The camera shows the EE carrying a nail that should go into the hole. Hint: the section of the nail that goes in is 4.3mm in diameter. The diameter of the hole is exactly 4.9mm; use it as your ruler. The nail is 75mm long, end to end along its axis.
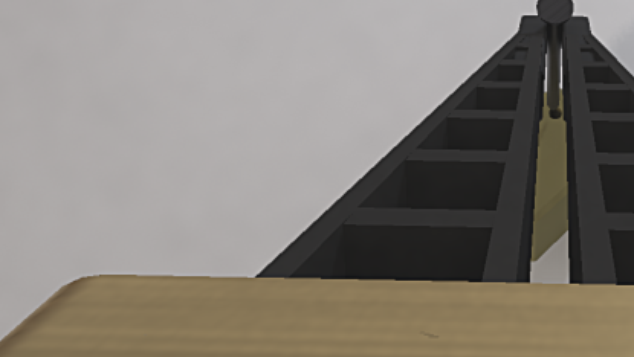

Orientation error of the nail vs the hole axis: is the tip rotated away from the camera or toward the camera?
Away
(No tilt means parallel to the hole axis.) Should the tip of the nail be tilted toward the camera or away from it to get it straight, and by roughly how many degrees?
Toward the camera, 6°
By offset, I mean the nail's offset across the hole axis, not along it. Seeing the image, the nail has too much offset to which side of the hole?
The left
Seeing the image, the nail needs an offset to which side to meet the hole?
The right
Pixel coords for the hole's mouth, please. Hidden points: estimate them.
(555, 113)
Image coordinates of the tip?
(553, 109)
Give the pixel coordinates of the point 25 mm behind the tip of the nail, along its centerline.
(553, 82)
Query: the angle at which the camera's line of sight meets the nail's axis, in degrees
20
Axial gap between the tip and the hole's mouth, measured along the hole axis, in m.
0.0021 m
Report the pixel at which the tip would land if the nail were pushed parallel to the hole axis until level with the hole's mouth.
(553, 112)
